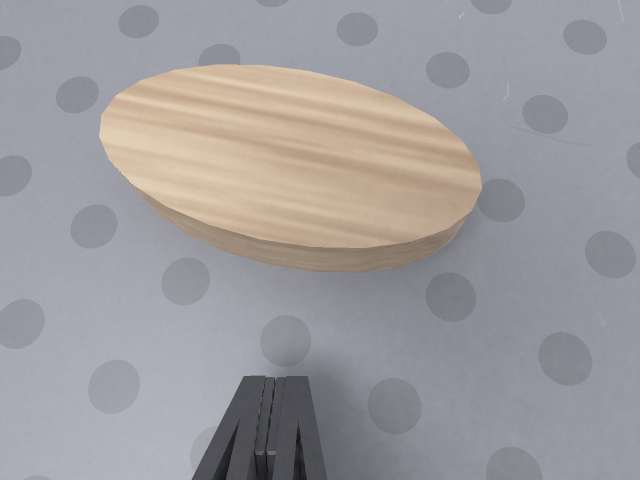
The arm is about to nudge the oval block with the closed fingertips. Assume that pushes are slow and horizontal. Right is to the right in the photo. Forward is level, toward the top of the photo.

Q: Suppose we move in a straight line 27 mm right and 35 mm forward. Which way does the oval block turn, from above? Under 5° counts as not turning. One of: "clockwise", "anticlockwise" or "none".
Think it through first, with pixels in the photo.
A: The push goes from (278, 404) to (418, 218).
In the photo, it goes mostly up.
The center of mass is at (288, 169).
The push's line passes right of the center of mass.
Pushing up, right of the center of mass, turns it counterclockwise.
Answer: anticlockwise

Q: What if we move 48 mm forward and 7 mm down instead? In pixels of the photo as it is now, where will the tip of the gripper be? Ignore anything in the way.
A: (287, 175)

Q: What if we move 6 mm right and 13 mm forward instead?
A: (312, 328)

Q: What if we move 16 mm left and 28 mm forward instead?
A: (200, 252)

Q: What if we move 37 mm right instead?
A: (491, 404)
